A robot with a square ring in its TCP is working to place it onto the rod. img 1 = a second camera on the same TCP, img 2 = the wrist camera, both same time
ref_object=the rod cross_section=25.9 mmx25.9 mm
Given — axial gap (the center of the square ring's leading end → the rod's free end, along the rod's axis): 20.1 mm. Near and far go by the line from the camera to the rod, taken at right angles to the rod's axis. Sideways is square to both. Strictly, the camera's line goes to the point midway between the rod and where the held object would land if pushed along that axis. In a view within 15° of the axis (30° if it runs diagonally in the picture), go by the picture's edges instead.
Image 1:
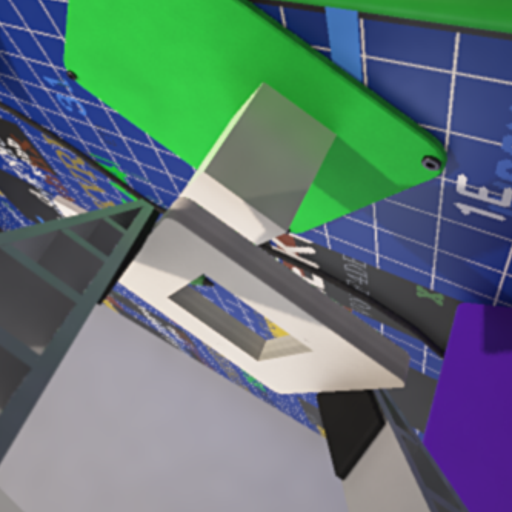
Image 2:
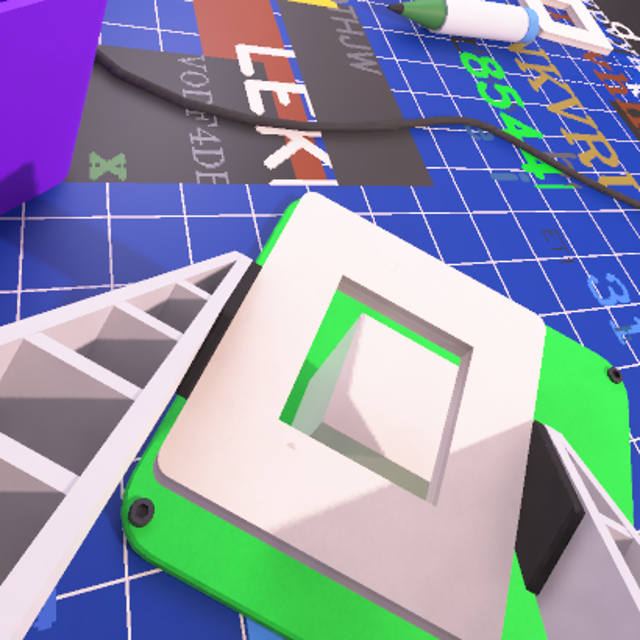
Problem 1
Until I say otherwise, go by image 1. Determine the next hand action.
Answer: Tilt the square ring's rear end 6 degrees away from the camera, pivoting on its leading end. Shift the square ring 13.5 mm left and 12.6 mm away from the camera. Then slide it straight on.
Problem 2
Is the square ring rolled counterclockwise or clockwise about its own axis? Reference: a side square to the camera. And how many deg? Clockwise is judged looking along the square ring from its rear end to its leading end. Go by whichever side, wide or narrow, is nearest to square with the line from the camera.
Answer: clockwise, 16 degrees
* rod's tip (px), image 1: (228, 213)
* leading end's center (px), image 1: (243, 299)
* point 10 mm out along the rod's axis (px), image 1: (209, 244)
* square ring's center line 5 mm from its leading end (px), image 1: (233, 320)
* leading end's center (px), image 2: (373, 391)
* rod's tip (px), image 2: (399, 393)
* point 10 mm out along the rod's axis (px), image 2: (421, 371)
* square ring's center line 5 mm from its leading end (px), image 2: (384, 380)
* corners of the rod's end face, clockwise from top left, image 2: (362, 312), (464, 370), (442, 488), (322, 421)
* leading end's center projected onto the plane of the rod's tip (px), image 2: (329, 438)
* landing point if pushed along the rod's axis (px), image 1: (282, 224)
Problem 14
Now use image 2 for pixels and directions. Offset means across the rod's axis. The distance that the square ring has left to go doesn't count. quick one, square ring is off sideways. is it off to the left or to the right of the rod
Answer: to the left
